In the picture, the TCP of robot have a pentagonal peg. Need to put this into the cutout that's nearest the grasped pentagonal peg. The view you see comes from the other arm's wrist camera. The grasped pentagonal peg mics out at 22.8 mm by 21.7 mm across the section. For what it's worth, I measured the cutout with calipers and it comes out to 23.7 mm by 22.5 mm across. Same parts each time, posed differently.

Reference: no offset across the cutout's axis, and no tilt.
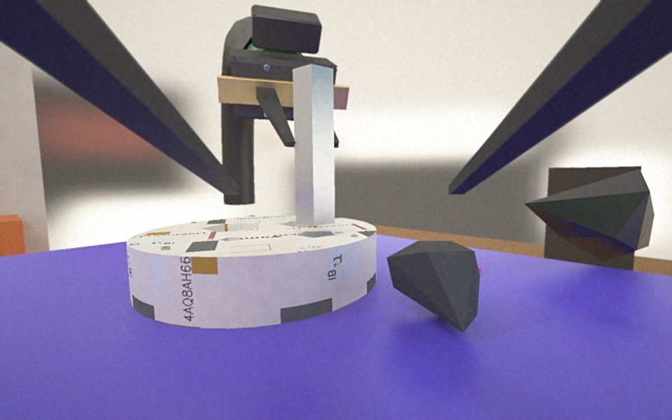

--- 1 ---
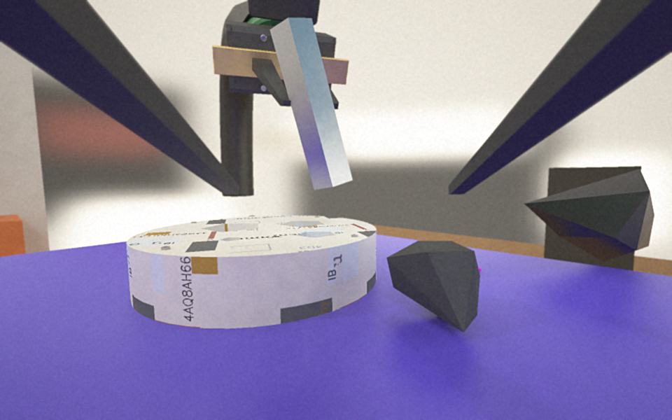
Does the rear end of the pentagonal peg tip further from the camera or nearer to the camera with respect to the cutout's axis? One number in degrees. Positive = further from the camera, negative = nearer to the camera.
-4

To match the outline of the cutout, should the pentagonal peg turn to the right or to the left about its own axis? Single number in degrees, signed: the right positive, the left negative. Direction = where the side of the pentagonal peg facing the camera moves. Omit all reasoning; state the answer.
0
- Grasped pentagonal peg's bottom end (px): (333, 184)
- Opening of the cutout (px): (316, 233)
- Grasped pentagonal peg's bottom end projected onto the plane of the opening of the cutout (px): (334, 234)
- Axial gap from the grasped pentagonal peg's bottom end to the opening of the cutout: 29.8 mm

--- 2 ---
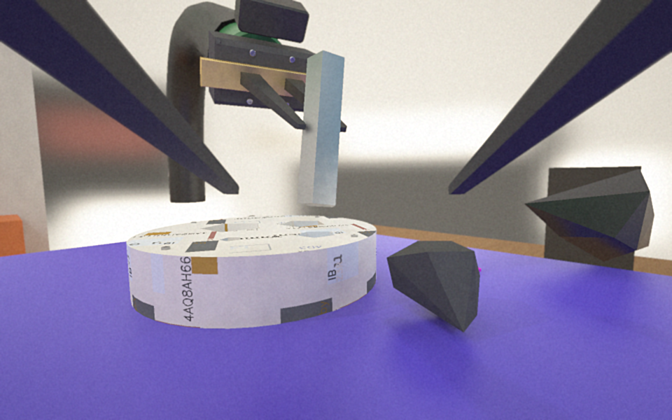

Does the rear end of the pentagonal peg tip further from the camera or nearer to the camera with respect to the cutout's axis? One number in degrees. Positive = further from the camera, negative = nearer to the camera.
10

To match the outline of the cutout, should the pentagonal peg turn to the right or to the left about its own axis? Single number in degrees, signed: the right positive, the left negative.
9
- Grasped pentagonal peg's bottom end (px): (317, 205)
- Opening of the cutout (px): (316, 233)
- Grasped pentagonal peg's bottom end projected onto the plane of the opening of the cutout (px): (317, 234)
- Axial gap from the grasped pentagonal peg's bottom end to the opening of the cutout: 17.7 mm

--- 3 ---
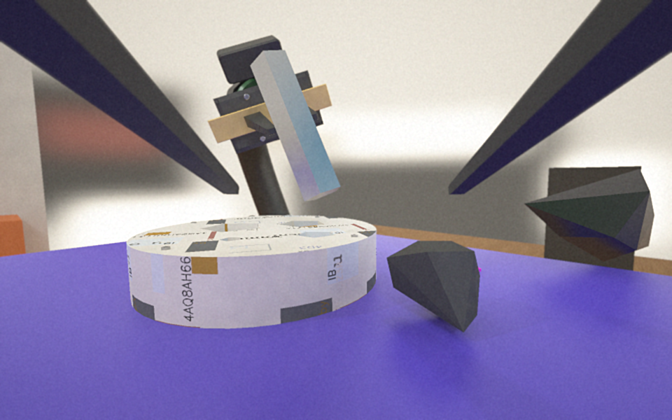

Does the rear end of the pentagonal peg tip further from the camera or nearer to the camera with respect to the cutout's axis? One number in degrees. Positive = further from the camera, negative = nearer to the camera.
10

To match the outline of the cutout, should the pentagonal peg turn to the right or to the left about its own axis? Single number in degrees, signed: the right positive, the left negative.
2
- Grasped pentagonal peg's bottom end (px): (323, 194)
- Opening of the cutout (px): (316, 233)
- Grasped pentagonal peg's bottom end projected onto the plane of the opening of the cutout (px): (323, 233)
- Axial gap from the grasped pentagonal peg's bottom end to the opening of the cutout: 23.7 mm

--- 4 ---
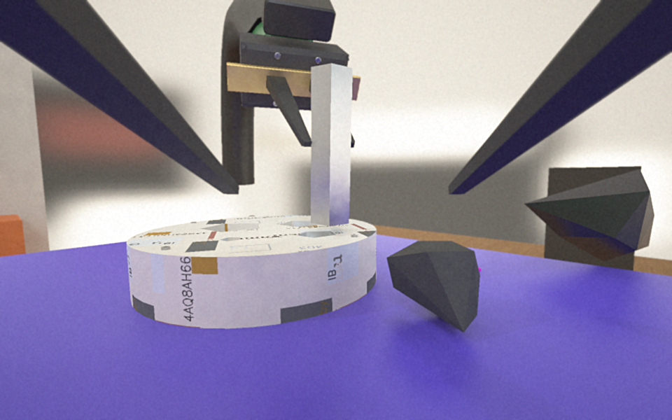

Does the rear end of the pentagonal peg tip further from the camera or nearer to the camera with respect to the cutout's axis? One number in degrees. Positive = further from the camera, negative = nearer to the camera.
-4

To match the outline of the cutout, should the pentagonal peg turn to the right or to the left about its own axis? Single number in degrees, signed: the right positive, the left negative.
-1
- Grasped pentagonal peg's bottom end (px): (330, 221)
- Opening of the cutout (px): (316, 233)
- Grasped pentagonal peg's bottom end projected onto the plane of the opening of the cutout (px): (330, 233)
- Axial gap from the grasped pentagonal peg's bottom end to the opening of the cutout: 6.8 mm

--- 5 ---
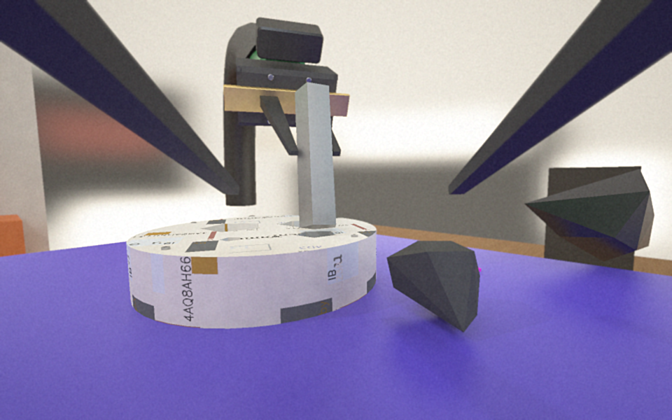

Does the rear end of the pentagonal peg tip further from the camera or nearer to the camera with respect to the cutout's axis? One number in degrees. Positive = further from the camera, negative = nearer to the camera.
16

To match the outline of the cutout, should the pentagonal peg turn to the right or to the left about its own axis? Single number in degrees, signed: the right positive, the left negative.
13
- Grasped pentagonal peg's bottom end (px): (319, 226)
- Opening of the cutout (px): (316, 233)
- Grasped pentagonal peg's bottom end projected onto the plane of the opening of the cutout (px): (319, 233)
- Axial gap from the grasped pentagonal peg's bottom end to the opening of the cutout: 4.3 mm

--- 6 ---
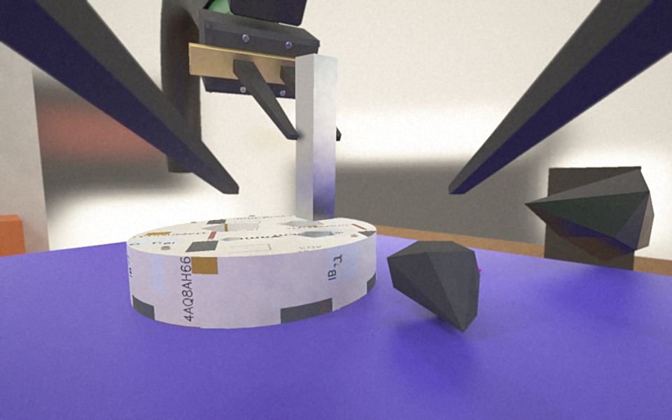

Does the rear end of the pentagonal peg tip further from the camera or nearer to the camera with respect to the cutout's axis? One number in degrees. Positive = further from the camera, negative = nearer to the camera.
-7

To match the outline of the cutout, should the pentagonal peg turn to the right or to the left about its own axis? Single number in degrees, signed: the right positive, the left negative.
3
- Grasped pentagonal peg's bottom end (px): (315, 216)
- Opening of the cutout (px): (316, 233)
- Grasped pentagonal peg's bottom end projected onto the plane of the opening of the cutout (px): (316, 233)
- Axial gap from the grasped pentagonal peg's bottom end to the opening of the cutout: 10.5 mm

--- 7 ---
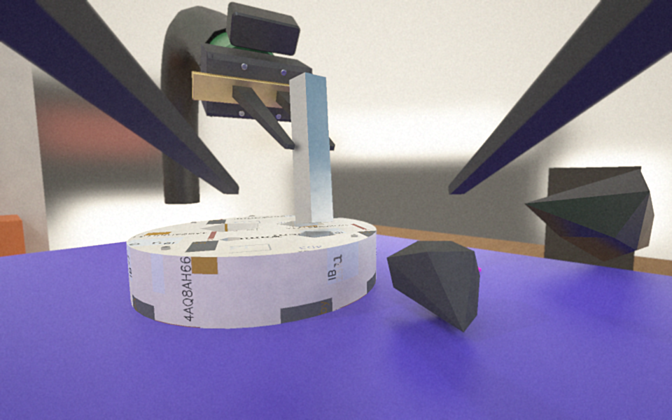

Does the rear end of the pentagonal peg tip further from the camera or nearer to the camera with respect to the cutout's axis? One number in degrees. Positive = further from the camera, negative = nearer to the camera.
9

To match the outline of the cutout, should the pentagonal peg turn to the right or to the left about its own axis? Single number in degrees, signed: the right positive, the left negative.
4
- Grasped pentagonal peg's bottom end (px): (315, 222)
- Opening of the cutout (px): (316, 233)
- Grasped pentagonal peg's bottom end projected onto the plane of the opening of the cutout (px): (315, 233)
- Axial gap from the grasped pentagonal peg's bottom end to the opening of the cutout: 6.5 mm
